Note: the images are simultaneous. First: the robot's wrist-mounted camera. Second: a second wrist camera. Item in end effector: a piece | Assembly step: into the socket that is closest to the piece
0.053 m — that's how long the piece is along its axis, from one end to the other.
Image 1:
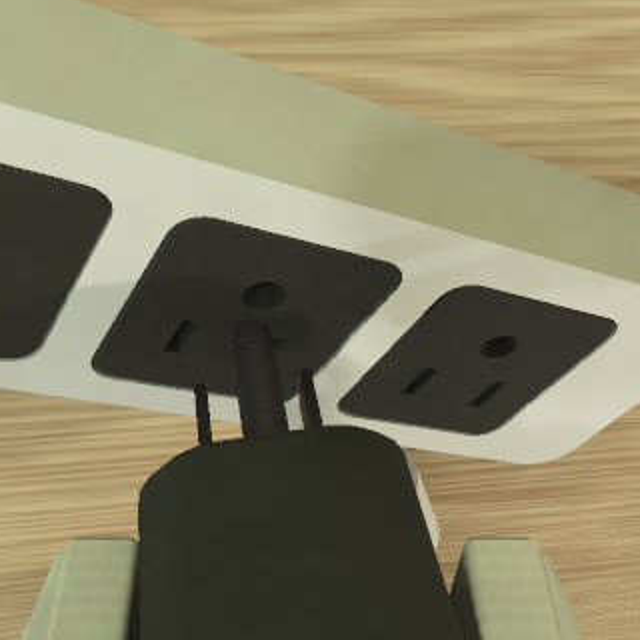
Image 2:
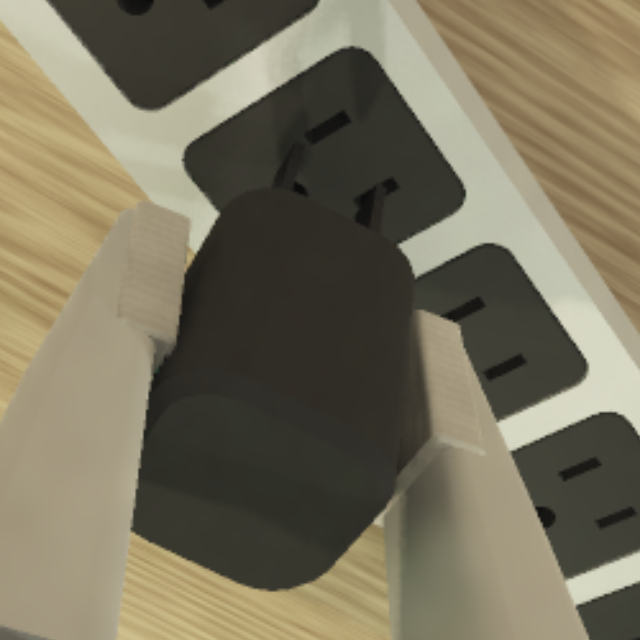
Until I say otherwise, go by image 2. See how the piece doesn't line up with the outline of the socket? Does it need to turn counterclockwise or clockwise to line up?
clockwise
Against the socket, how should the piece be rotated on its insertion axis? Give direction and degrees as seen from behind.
Clockwise 28°
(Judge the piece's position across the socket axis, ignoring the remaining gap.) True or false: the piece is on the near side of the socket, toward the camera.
False
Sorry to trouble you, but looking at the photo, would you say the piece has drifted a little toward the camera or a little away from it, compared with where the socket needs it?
away
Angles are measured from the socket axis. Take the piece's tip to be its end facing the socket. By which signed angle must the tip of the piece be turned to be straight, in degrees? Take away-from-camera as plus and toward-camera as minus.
+5°
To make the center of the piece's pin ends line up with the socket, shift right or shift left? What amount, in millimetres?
1 mm right
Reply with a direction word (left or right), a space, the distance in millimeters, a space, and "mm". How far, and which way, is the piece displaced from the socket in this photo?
left 1 mm
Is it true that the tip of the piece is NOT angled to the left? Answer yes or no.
yes
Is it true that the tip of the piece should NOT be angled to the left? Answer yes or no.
no
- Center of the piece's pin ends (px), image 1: (251, 363)
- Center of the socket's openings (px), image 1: (243, 323)
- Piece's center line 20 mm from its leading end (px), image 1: (276, 521)
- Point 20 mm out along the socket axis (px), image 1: (259, 475)
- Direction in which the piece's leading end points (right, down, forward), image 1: [-0.16, -0.59, 0.79]
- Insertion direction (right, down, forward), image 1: [-0.13, -0.68, 0.72]
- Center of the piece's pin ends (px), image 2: (314, 205)
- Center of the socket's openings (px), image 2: (323, 178)
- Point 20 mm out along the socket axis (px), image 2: (315, 248)
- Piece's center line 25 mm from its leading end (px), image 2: (285, 318)
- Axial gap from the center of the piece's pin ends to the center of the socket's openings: 7 mm
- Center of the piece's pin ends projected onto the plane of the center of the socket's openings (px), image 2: (316, 183)
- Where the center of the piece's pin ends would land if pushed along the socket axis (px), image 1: (246, 317)
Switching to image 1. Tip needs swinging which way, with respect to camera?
Toward the camera.
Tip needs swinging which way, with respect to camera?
Toward the camera.
